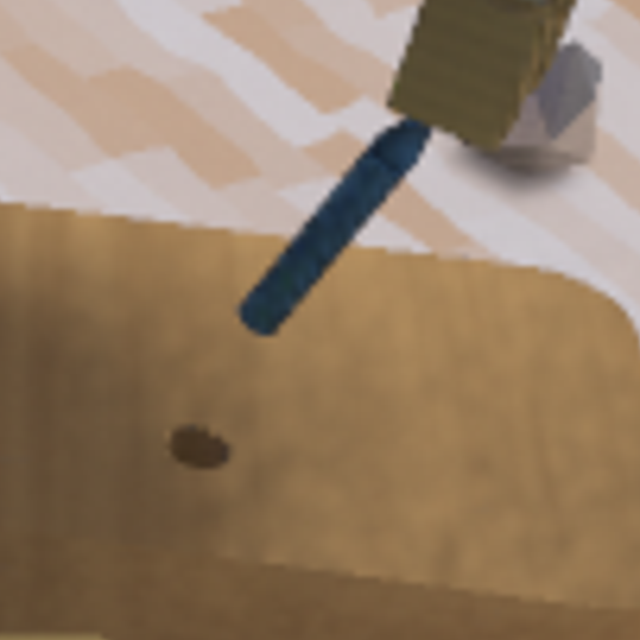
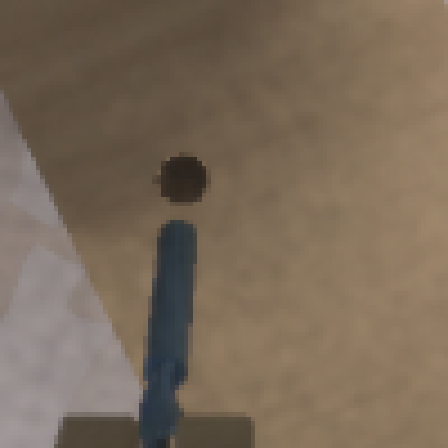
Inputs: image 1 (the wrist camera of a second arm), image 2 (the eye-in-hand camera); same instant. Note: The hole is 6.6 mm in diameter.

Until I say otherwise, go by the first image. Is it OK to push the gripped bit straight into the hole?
Not yet. Swing the gripped bit's rear end 19.1 deg left and 4.4 deg farther from the camera, pivoting on its leading end. Move the gripped bit 0.3 cm left. Then slide it straight in.
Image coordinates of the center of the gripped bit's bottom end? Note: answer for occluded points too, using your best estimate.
(255, 321)
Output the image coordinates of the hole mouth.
(199, 447)
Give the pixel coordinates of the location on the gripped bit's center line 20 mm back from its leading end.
(353, 201)
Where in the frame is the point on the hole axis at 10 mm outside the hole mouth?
(215, 378)
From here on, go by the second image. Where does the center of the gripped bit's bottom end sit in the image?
(178, 234)
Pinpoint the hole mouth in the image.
(182, 180)
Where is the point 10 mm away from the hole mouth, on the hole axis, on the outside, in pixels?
(177, 196)
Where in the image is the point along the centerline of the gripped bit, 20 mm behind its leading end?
(168, 335)
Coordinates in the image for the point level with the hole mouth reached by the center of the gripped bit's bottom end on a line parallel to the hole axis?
(187, 200)
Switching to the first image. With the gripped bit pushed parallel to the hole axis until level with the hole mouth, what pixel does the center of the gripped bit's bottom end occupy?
(223, 453)
